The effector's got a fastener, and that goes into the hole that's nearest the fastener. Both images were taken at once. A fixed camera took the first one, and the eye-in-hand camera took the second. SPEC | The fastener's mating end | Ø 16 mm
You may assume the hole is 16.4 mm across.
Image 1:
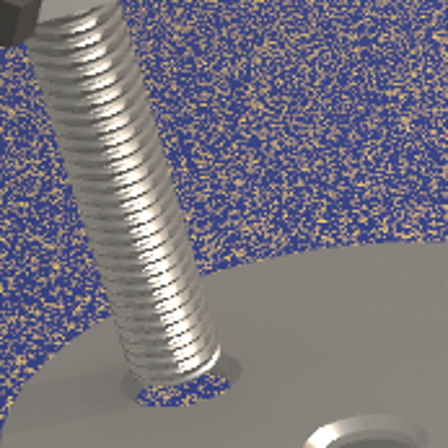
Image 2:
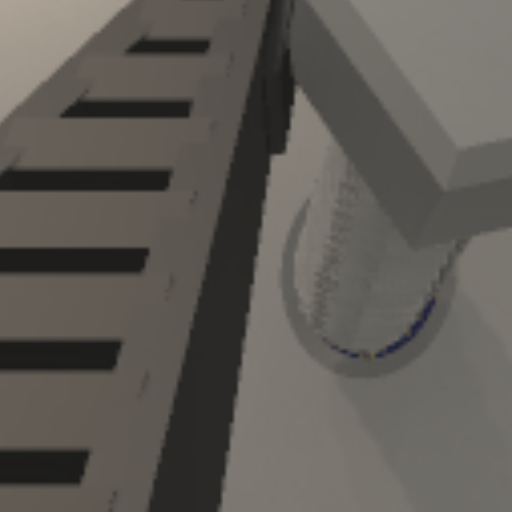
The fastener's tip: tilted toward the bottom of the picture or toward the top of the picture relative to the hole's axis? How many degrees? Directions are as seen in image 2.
Up, 1°
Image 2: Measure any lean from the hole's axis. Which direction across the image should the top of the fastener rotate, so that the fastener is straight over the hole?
Left
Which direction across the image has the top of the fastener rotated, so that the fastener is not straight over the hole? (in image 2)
Right
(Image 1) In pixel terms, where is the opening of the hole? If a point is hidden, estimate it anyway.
(181, 377)
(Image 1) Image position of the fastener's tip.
(176, 360)
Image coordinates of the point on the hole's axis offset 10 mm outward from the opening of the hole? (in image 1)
(173, 326)
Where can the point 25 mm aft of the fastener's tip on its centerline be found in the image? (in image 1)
(140, 242)
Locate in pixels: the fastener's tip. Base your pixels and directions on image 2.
(363, 266)
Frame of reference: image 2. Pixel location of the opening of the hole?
(369, 264)
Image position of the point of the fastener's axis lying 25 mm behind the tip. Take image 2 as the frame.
(391, 206)
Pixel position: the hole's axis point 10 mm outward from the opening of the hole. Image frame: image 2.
(364, 240)
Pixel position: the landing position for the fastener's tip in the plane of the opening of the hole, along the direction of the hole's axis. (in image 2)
(365, 273)
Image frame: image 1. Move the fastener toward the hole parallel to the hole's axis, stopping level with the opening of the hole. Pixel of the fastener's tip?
(178, 375)
